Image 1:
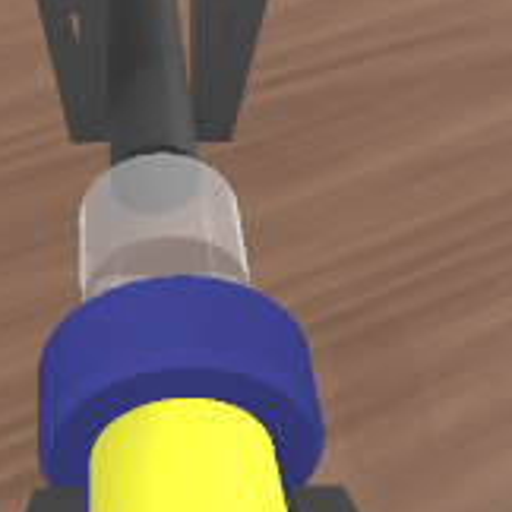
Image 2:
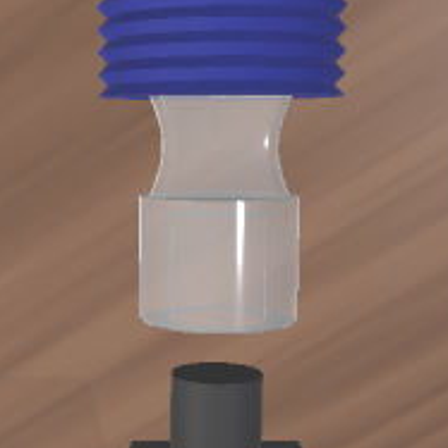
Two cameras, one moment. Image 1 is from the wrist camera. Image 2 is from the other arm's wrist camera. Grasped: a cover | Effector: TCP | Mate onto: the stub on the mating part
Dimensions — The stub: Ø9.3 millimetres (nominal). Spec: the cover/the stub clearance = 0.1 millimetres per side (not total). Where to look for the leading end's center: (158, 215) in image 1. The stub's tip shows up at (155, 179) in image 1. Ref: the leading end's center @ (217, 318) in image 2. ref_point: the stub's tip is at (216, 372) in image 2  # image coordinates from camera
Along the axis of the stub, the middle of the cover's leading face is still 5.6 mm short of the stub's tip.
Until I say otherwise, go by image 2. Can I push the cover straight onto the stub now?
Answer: Yes. It's lined up and straight, so slide it straight on.
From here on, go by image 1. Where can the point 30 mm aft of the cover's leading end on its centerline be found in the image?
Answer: (180, 445)
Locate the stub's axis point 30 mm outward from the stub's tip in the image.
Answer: (174, 395)
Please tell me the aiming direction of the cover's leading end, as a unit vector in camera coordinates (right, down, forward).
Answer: [-0.02, -0.68, 0.73]
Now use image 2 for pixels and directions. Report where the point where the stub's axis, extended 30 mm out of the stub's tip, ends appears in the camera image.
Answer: (221, 72)
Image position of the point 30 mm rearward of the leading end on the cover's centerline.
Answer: (221, 13)
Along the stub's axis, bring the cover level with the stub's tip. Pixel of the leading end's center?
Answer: (216, 372)
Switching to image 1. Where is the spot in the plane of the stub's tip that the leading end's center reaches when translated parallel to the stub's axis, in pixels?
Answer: (155, 180)
